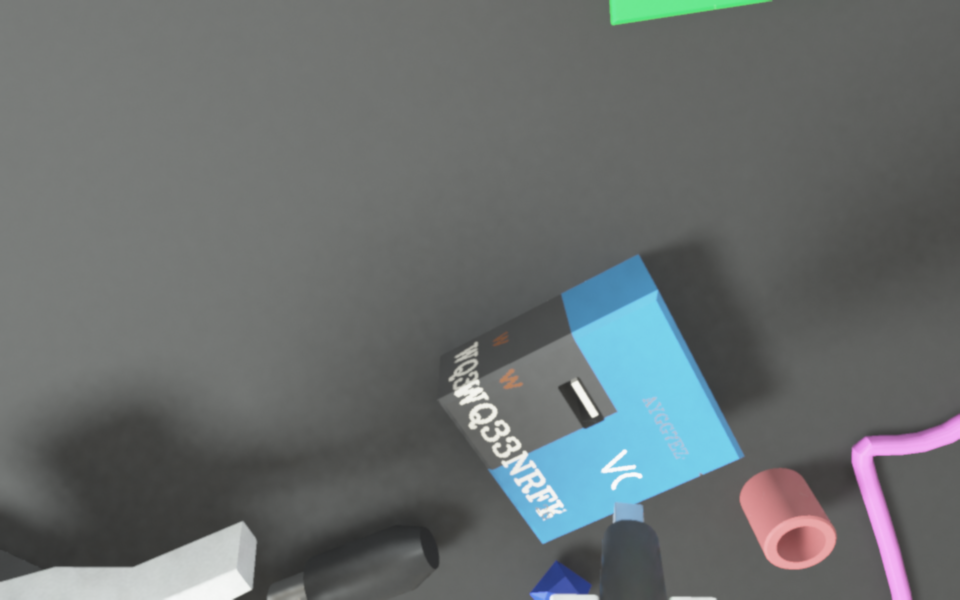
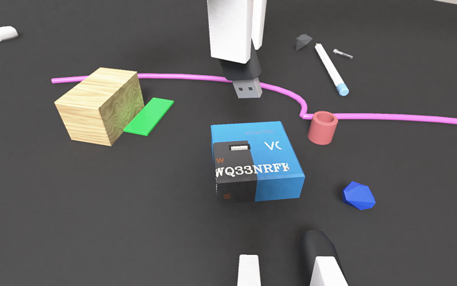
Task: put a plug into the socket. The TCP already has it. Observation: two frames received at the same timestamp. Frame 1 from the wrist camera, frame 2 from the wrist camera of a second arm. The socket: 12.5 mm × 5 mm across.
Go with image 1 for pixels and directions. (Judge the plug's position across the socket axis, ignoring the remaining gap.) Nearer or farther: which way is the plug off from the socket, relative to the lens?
Farther
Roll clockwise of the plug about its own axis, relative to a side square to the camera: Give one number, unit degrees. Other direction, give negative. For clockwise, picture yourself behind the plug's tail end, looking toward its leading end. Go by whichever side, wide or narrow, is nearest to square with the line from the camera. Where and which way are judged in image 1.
6
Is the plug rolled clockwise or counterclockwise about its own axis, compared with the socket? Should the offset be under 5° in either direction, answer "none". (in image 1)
clockwise
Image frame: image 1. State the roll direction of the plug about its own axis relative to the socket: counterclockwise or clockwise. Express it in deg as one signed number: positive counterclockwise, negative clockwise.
-31
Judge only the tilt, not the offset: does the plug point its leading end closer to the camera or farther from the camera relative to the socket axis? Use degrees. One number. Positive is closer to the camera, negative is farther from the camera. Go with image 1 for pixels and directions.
-20
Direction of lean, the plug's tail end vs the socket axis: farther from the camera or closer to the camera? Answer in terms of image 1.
closer
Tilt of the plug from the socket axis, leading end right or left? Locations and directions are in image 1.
right
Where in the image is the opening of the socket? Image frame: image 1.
[581, 403]
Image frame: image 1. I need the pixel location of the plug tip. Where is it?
[626, 536]
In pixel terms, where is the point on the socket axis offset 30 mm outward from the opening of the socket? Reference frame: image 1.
[606, 506]
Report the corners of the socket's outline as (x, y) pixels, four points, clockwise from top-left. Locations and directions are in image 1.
[556, 386], [578, 376], [605, 420], [584, 430]
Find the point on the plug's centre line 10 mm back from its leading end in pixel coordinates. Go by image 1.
[627, 568]
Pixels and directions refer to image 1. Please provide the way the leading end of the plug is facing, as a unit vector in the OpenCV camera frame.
[0.17, -0.16, 0.97]
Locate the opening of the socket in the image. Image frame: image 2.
[239, 147]
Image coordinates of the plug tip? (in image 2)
[250, 95]
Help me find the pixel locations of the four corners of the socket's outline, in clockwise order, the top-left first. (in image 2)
[228, 144], [249, 143], [250, 149], [229, 150]
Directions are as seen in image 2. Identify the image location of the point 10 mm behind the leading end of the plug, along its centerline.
[244, 78]
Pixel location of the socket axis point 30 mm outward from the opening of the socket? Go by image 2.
[242, 102]
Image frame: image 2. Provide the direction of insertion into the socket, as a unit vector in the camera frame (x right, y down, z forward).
[-0.01, 0.76, 0.65]
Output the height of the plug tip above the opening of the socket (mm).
34
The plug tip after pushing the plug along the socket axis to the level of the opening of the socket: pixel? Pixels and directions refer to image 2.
[246, 145]
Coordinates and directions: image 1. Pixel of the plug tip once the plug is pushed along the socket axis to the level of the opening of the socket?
[594, 416]
